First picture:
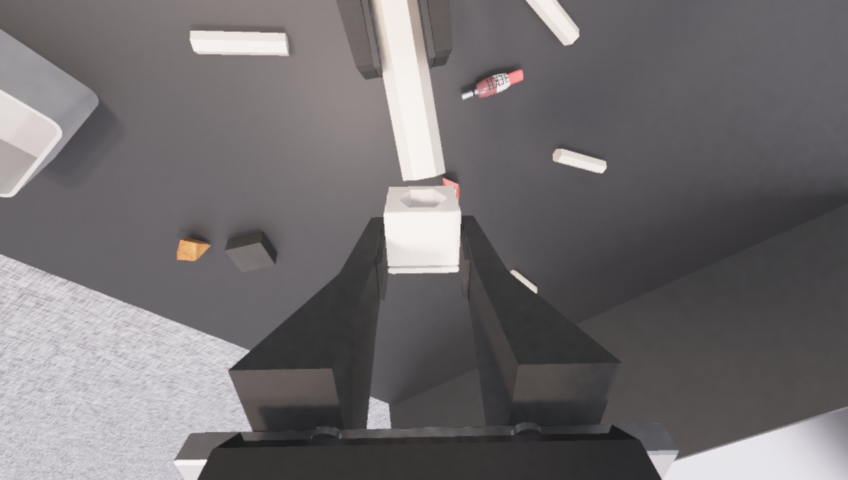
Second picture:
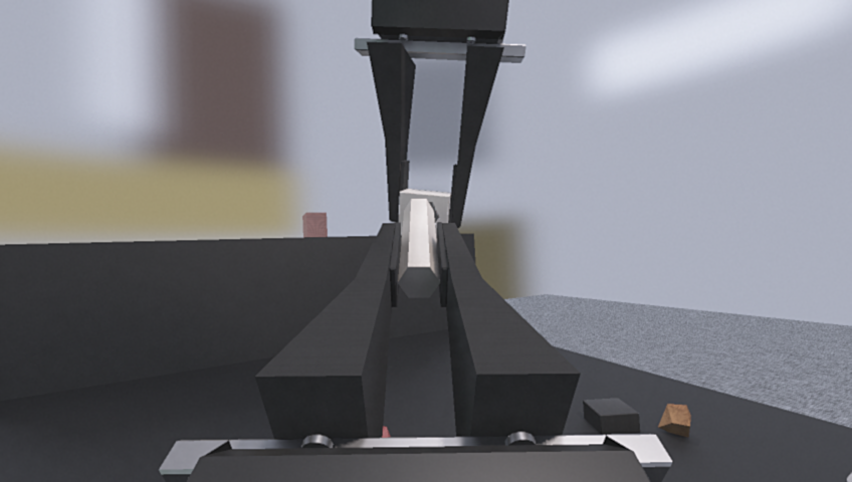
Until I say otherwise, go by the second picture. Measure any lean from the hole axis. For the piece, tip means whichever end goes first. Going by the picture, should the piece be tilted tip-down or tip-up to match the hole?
tip-down
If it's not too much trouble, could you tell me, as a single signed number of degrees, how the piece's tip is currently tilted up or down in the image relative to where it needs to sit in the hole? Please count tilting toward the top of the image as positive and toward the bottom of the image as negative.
+16°
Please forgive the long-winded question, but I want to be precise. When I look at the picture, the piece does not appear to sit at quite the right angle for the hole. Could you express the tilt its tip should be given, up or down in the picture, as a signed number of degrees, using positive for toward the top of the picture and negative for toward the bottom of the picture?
-16°
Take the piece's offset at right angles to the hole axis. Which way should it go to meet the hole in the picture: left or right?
Right
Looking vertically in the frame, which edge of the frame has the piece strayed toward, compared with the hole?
The top edge
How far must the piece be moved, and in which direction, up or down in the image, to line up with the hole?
4.5 mm down
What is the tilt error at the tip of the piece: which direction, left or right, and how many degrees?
Left, 8°
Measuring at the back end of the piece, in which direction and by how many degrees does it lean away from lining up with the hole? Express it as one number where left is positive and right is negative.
-8°
